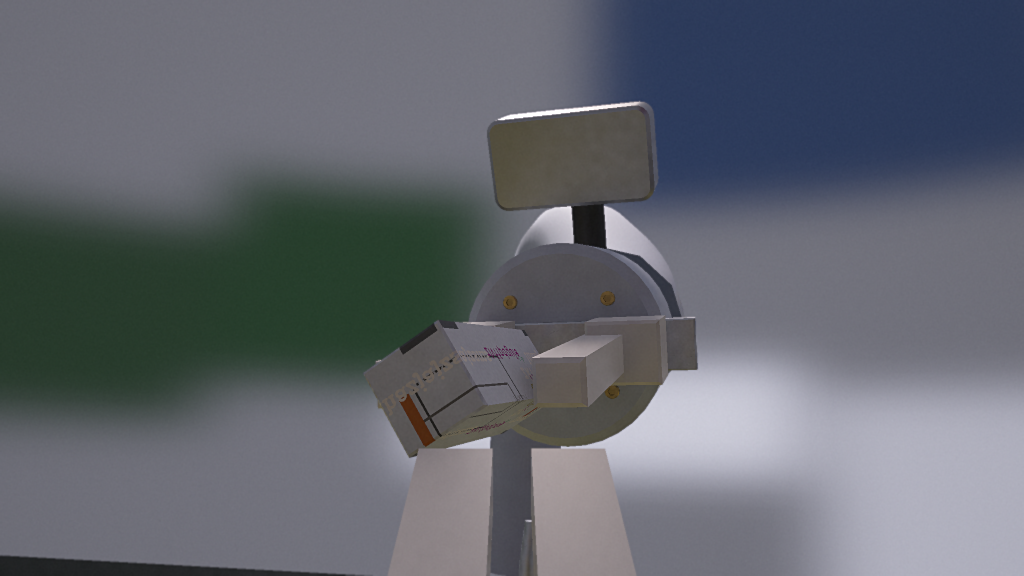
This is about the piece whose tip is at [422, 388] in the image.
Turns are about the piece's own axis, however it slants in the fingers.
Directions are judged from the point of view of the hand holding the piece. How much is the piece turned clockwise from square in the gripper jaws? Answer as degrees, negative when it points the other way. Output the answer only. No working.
31

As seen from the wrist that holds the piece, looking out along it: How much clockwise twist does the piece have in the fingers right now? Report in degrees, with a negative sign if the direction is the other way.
31
